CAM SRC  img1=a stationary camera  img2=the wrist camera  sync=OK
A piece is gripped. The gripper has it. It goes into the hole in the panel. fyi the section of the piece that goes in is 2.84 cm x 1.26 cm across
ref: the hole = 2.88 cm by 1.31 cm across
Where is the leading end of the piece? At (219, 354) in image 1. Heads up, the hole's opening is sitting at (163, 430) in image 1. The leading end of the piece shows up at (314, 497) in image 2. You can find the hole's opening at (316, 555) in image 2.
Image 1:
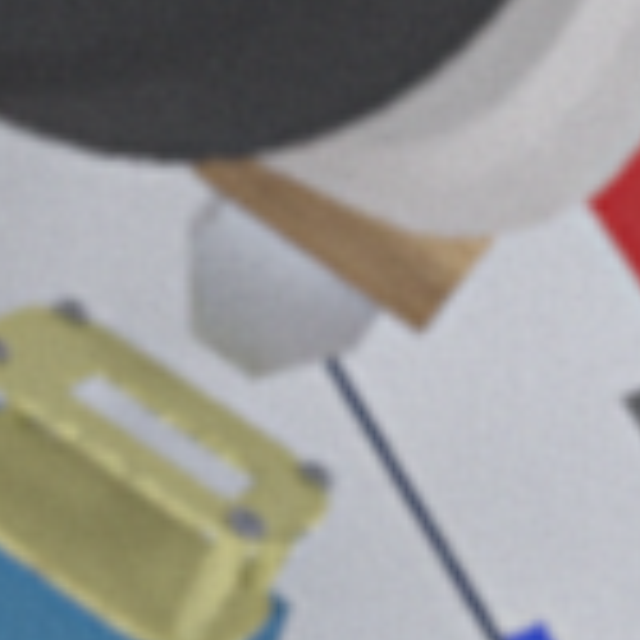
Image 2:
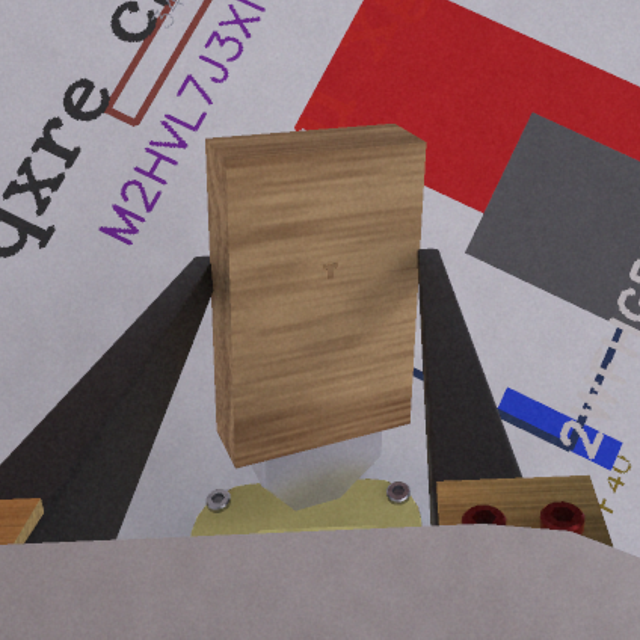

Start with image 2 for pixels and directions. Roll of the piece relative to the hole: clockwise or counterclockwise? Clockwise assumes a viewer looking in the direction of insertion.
Counterclockwise
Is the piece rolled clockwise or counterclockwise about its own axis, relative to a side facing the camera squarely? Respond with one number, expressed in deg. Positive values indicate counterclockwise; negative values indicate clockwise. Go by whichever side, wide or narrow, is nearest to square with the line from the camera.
21
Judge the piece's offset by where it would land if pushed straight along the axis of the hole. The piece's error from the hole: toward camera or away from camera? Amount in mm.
Away from camera, 7.4 mm.
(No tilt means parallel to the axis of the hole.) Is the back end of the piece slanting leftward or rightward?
It slants rightward.
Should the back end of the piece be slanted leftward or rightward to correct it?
It should be slanted leftward.
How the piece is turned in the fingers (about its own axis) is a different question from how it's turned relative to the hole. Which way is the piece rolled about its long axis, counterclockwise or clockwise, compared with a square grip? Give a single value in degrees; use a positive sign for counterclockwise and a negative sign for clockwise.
26
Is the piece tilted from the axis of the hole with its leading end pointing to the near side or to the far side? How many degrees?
Near side, 15°
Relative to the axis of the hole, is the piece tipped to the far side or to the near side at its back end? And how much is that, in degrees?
Far side, 15°
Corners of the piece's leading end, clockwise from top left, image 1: (186, 328), (248, 372), (253, 380), (190, 336)
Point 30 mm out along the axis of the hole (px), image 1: (257, 258)
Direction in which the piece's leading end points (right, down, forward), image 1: [-0.58, 0.80, 0.13]
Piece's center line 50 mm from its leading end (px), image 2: (316, 306)
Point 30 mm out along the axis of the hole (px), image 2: (303, 476)
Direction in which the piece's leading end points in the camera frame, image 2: [-0.06, 0.93, 0.37]
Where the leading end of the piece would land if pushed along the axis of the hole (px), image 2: (318, 526)
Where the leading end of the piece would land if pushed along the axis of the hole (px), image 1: (184, 419)
